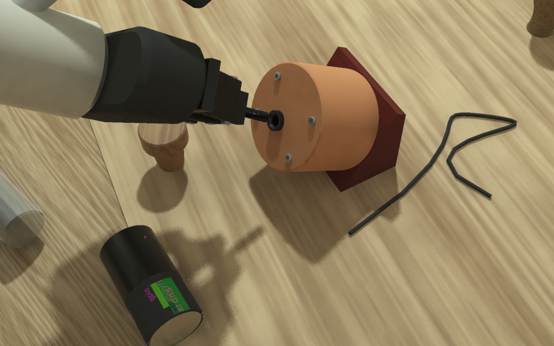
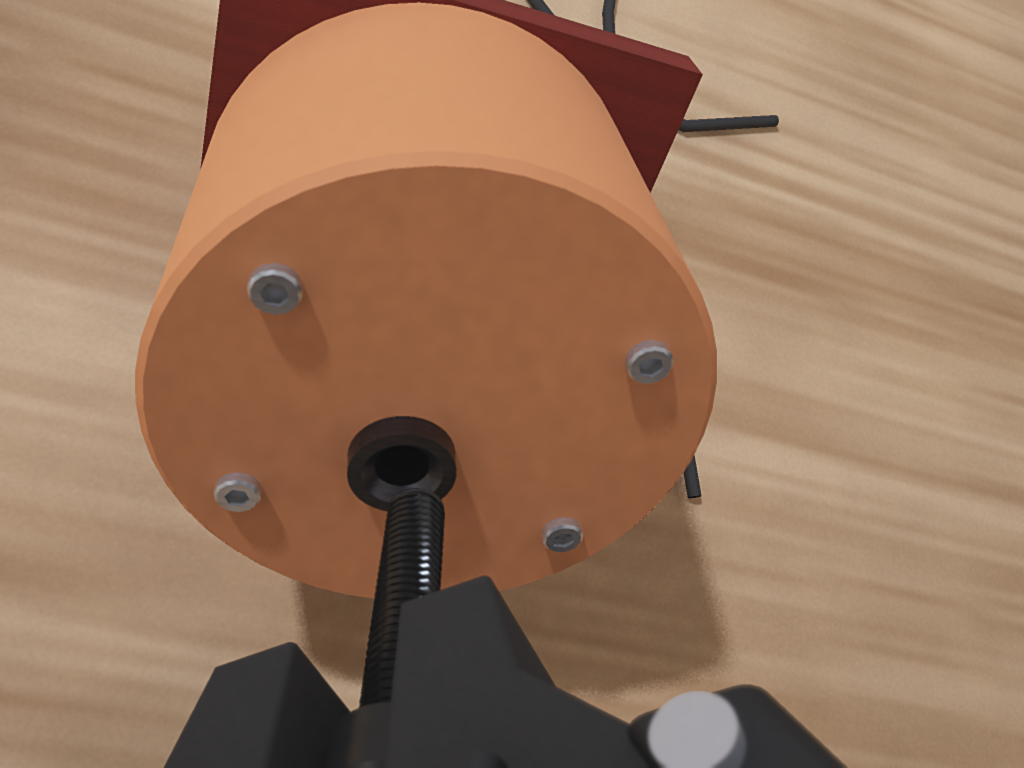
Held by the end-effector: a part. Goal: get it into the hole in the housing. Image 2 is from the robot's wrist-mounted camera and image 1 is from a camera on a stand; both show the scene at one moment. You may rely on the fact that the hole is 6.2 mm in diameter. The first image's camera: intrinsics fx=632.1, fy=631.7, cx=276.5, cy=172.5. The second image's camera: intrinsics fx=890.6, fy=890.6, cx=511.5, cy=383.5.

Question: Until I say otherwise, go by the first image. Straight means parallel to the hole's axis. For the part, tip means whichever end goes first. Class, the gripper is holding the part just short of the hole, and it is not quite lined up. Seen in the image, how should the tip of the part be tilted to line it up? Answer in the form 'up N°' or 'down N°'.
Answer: up 9°
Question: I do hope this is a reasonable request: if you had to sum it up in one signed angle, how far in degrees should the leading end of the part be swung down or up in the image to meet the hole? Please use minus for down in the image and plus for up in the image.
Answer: +9°
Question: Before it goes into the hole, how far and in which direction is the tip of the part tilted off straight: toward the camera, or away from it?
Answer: 2° toward the camera
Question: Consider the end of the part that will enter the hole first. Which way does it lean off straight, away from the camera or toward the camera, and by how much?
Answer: Toward the camera, 2°
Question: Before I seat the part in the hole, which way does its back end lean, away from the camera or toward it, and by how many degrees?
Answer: Away from the camera, by 2 degrees.
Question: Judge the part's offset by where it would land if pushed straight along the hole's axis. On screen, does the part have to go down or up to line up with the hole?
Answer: Down
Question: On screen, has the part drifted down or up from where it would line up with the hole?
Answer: Up
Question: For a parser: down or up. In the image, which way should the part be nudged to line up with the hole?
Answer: down
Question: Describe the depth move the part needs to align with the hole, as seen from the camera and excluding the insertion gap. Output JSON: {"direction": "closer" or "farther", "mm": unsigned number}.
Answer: {"direction": "farther", "mm": 2.3}
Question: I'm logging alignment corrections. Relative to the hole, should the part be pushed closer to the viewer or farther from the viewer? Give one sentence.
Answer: It should be pushed farther from the viewer.
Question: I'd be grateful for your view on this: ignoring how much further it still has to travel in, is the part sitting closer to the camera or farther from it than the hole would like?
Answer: closer
